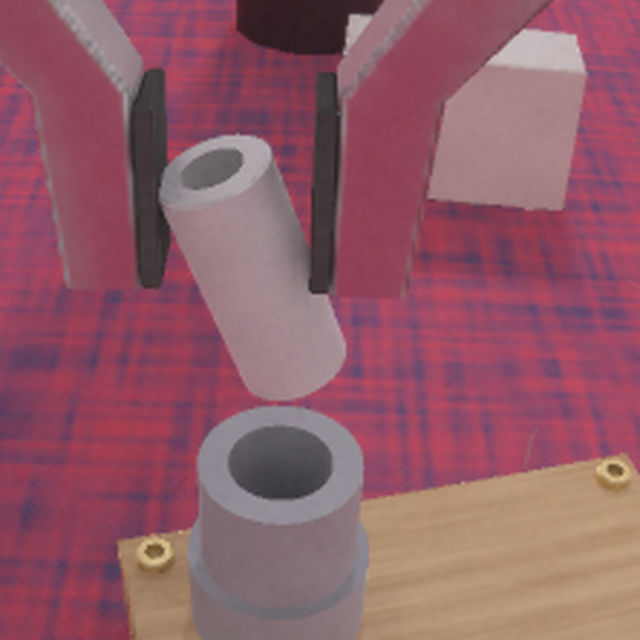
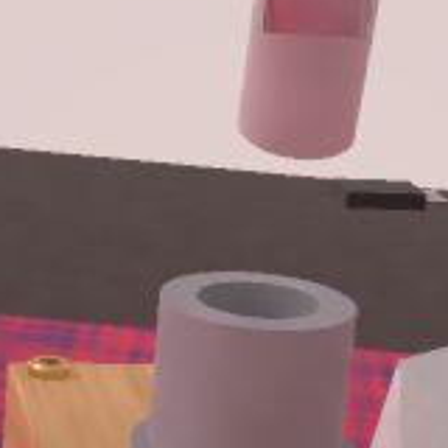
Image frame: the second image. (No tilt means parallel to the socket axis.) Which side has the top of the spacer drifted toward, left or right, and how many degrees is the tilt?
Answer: Right, 3°
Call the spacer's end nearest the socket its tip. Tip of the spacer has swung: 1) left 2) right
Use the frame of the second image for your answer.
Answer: 1
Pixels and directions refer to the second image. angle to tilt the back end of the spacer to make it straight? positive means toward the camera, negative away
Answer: -19°
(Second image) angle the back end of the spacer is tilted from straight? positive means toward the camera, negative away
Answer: +19°
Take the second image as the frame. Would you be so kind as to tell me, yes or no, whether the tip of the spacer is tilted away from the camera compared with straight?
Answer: Yes
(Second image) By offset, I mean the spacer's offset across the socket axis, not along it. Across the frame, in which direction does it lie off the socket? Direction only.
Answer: right
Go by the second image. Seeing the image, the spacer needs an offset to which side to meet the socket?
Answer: The left
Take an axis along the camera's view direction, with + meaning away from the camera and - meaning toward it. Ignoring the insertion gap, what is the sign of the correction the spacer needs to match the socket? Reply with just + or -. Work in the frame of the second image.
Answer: -
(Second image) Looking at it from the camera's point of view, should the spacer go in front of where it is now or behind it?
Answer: front
